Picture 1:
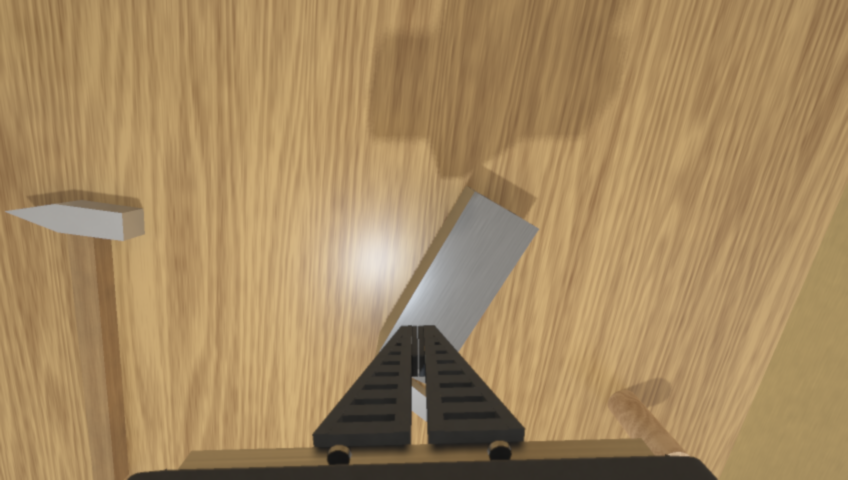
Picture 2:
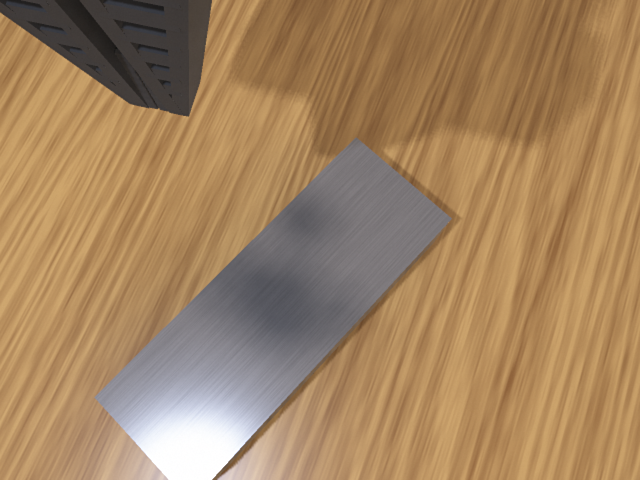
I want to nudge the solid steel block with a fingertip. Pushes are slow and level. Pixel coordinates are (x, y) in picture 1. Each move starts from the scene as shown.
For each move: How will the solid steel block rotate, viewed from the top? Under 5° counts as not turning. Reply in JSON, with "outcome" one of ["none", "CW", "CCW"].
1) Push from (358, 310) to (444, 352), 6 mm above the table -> {"outcome": "CCW"}
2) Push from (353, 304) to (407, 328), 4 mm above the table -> {"outcome": "CCW"}
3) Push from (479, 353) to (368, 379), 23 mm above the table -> {"outcome": "CW"}
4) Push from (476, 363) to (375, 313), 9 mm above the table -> {"outcome": "CW"}
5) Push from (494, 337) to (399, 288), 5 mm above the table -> {"outcome": "CW"}
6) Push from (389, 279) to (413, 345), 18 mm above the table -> {"outcome": "CCW"}
